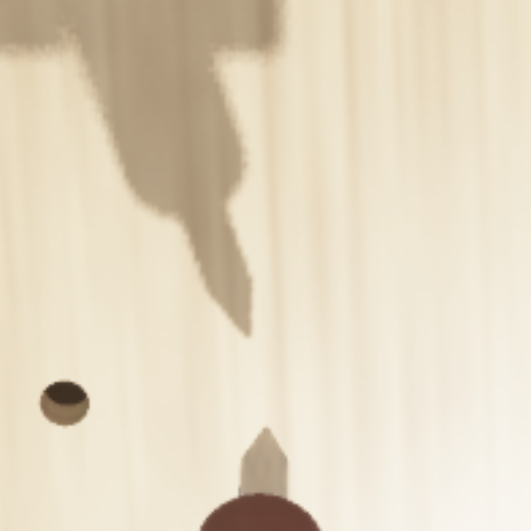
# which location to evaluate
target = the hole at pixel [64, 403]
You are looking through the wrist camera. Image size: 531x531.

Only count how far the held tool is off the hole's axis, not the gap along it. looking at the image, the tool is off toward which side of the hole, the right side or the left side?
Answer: the right side
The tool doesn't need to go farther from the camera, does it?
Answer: Yes, it does.
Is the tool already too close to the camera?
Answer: Yes
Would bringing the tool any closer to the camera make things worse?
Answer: Yes
